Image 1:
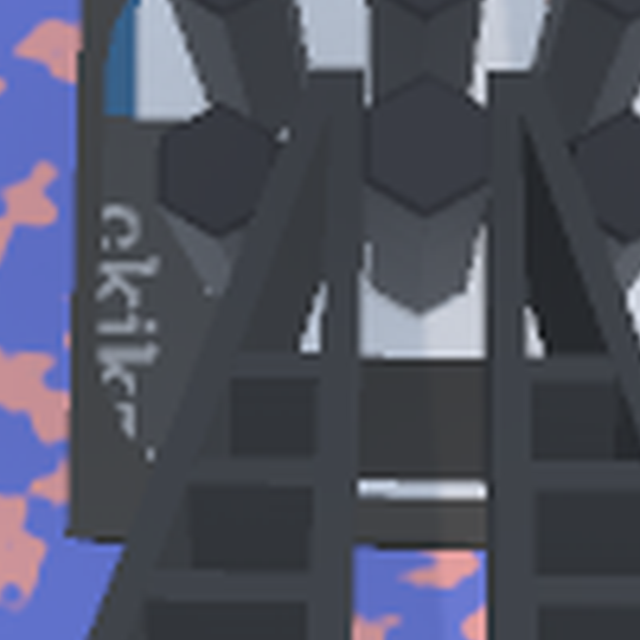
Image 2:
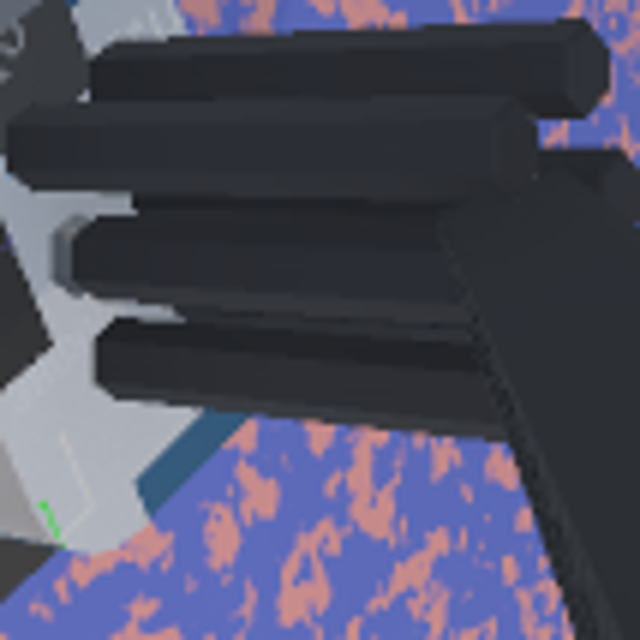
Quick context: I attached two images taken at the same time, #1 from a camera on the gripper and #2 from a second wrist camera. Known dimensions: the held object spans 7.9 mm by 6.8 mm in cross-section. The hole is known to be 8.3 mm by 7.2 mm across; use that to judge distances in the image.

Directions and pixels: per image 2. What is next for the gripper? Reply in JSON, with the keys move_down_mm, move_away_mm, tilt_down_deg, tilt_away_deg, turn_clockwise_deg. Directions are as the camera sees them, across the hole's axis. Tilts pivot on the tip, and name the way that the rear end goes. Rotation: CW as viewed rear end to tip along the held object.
{"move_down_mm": -0.1, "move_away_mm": -0.1, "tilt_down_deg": 0, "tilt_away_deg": 0, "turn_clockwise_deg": 0}
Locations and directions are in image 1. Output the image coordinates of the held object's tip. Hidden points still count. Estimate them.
(419, 261)
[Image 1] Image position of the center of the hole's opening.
(417, 264)
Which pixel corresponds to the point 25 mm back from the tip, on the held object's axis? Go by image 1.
(421, 220)
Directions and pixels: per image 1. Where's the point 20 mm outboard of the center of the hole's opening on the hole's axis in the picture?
(419, 233)
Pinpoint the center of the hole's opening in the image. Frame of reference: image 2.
(77, 255)
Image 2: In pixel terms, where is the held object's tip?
(94, 257)
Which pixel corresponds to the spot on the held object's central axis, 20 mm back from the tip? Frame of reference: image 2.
(264, 266)
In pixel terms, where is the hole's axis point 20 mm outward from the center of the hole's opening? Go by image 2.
(246, 264)
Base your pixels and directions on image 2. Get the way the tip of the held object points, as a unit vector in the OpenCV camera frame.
[-0.68, 0.00, 0.73]
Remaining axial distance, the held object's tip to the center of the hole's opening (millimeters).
2.0 mm
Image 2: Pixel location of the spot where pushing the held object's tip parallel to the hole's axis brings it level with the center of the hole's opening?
(78, 256)
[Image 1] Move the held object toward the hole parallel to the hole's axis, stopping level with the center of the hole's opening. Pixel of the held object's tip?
(419, 263)
